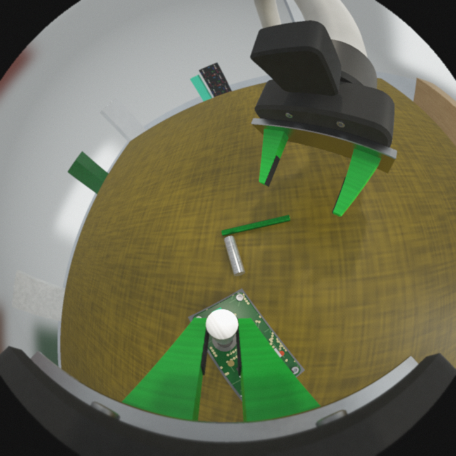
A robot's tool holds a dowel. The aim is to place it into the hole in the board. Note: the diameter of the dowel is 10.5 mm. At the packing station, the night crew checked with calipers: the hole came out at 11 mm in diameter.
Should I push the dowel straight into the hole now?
Yes. It's lined up and straight, so guide it straight in.
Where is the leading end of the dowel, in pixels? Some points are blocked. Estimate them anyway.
(223,335)
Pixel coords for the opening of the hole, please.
(224,339)
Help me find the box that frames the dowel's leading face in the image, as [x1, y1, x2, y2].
[213, 326, 233, 344]
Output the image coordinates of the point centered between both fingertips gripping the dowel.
(222,323)
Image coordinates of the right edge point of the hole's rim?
(232,339)
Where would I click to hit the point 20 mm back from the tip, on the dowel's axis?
(222,330)
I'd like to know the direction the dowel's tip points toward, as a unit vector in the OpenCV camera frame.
[-0.01, 0.68, 0.74]
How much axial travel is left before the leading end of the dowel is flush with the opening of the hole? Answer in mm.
Unclear when looking along the axis: about 26 to 40 mm. A side view would help.
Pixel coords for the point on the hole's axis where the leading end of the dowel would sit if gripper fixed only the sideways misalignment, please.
(223,335)
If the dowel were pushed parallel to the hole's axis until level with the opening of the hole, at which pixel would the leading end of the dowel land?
(224,340)
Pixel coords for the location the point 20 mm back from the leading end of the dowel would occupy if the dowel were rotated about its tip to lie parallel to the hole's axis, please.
(222,330)
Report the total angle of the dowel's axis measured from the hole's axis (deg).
0
